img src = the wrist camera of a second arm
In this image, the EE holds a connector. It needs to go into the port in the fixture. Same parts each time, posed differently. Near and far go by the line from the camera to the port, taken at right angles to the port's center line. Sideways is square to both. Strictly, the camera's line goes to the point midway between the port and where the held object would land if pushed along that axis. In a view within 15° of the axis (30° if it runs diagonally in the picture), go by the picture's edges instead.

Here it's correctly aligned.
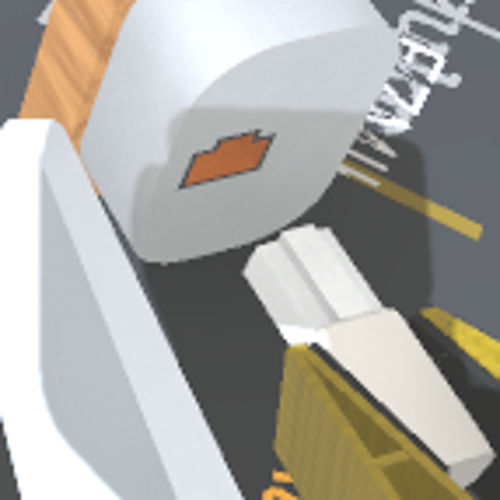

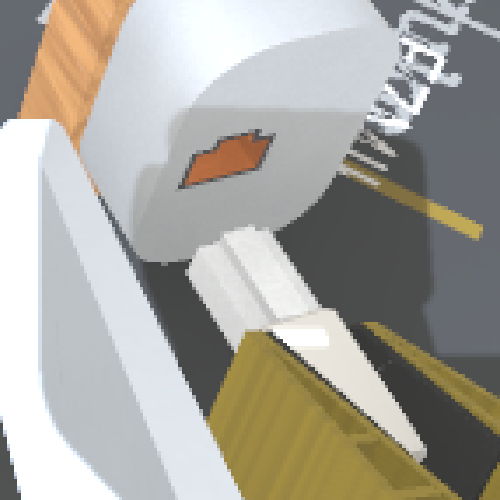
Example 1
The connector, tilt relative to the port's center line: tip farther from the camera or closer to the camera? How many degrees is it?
Closer, 1.5 degrees
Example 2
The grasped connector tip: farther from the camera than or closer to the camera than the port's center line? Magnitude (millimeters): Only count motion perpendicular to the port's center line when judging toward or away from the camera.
Farther, 0.5 mm
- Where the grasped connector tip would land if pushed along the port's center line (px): [186, 186]
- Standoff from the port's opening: 11.8 mm

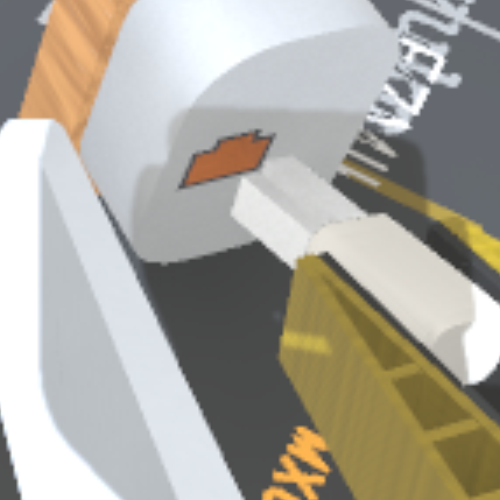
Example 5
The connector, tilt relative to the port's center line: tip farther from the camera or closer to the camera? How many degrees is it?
Farther, 10.8 degrees
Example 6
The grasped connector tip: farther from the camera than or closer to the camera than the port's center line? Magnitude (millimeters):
Closer, 3.8 mm
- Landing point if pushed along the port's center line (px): [236, 142]
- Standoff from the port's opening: 8.8 mm

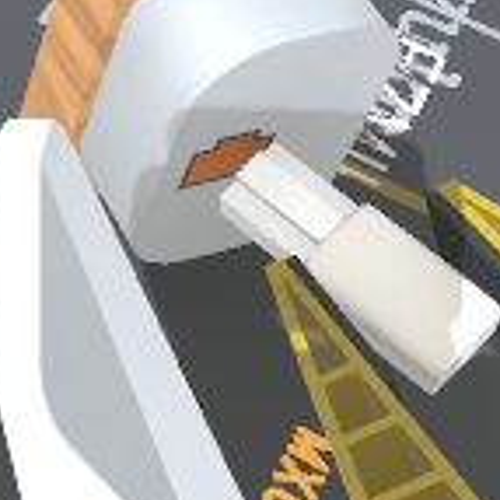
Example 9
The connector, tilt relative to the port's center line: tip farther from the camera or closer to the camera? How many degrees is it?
Closer, 12.1 degrees
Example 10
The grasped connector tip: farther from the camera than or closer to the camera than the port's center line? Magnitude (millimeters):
Closer, 1.6 mm
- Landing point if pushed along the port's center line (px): [230, 153]
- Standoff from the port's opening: 4.3 mm

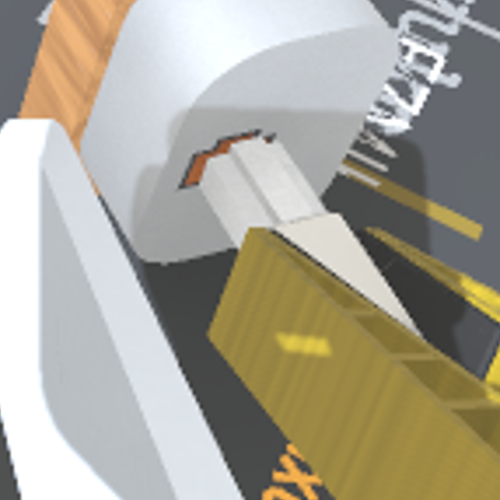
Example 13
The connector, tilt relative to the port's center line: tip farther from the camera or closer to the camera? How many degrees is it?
Farther, 3.0 degrees
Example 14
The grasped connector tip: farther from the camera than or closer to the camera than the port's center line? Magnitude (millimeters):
Farther, 1.0 mm
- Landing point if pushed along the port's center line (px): [236, 159]
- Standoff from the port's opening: 0.5 mm

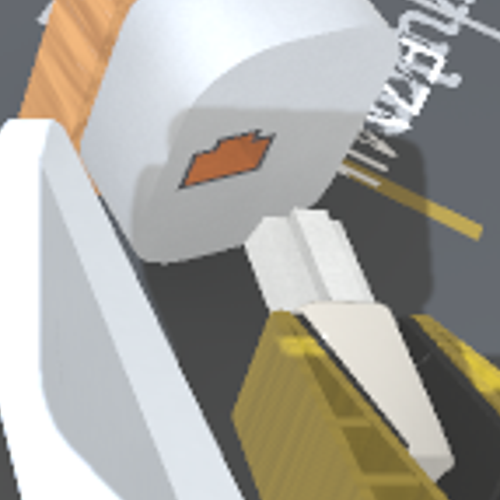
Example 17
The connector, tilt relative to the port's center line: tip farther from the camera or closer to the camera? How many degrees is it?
Farther, 6.8 degrees
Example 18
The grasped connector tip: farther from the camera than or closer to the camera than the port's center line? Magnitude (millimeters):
Closer, 4.0 mm
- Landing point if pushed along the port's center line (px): [232, 143]
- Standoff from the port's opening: 16.1 mm

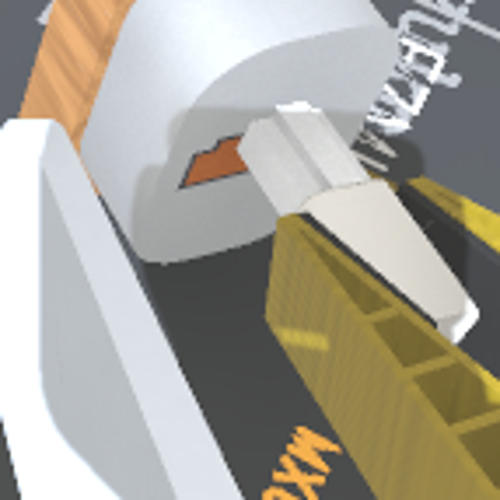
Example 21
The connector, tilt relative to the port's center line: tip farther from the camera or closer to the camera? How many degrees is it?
0.0 degrees
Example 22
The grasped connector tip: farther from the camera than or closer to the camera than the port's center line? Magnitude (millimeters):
Closer, 1.6 mm
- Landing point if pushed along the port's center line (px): [276, 126]
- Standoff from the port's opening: 0.2 mm

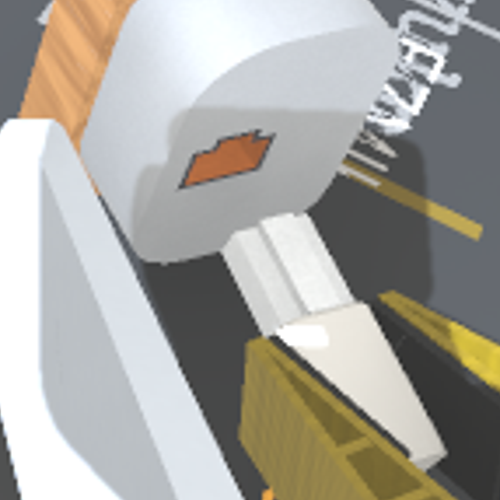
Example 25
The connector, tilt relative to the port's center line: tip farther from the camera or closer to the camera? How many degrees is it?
Closer, 7.1 degrees
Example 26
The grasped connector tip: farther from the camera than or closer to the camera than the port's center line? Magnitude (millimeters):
Farther, 2.4 mm
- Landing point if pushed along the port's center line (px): [223, 172]
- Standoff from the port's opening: 11.3 mm
